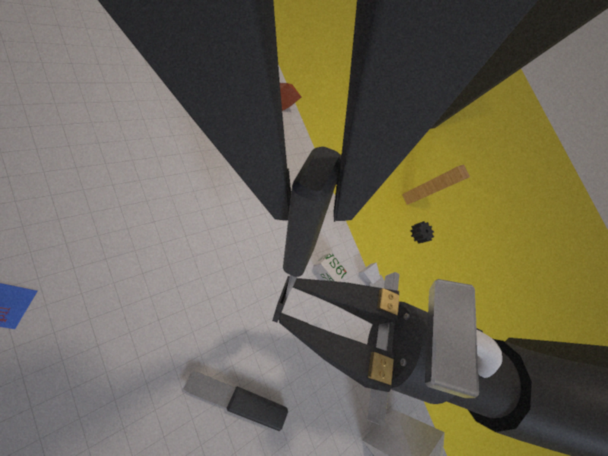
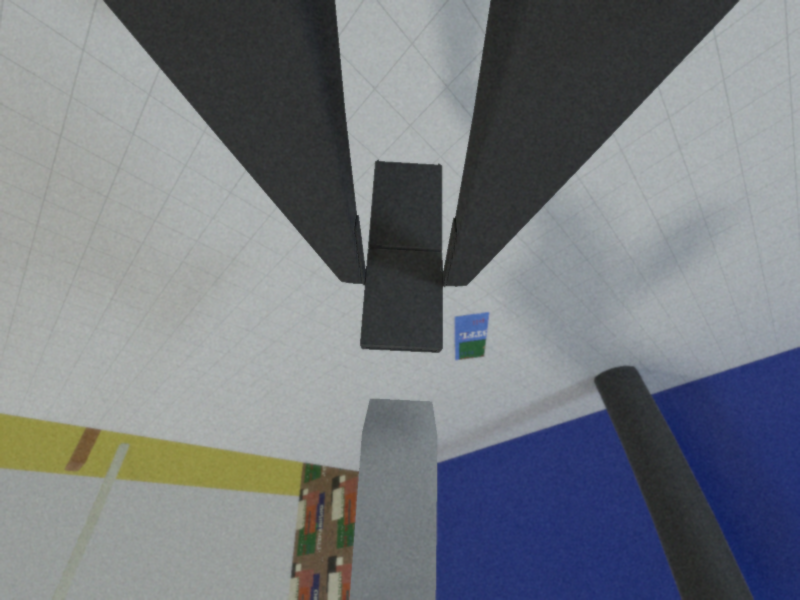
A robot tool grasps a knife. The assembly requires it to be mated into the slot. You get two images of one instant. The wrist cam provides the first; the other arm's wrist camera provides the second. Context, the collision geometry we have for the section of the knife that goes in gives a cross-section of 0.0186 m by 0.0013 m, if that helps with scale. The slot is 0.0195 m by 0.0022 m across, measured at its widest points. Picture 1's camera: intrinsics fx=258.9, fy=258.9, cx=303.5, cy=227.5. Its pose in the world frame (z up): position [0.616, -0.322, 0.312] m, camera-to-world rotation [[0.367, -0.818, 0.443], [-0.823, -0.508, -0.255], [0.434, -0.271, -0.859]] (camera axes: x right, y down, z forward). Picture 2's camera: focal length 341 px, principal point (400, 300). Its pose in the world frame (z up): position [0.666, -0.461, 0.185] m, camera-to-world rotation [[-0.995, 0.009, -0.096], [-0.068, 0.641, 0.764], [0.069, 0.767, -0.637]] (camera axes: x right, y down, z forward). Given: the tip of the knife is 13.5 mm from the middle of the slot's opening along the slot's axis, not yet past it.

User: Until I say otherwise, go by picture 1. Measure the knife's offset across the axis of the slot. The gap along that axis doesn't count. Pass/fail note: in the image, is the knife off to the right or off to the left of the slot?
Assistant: Off to the right
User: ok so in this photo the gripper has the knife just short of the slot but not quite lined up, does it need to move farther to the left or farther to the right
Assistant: farther to the left
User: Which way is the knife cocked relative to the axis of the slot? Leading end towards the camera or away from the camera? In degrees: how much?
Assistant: 0°
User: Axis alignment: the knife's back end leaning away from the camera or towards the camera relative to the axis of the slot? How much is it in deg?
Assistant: 0°
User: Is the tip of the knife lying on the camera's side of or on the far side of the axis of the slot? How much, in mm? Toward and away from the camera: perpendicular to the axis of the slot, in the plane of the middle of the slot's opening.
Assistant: 0 mm
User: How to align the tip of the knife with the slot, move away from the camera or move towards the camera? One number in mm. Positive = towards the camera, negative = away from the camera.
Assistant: 0
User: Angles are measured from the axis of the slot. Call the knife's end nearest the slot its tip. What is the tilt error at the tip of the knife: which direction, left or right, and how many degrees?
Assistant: Right, 3°
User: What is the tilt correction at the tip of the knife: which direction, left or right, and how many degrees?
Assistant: Left, 3°
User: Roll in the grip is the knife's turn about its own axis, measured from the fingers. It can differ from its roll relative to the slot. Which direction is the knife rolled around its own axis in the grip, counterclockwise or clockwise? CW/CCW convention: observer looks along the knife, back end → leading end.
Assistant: Clockwise
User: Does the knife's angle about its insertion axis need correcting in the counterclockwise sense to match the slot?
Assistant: Yes.
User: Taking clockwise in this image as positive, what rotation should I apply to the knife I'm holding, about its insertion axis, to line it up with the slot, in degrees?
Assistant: -4°
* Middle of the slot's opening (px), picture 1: (286, 290)
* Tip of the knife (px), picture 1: (292, 287)
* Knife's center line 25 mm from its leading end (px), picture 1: (295, 273)
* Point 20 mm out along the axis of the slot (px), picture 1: (289, 281)
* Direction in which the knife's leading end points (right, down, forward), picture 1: [-0.11, 0.51, 0.85]
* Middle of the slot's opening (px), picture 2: (401, 349)
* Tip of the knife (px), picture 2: (401, 399)
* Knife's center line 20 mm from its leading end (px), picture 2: (397, 488)
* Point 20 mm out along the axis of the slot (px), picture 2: (398, 427)
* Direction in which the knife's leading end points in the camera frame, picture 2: [0.05, -0.95, 0.30]
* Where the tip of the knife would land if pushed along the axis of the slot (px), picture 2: (403, 347)
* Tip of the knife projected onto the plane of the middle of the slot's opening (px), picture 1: (289, 292)
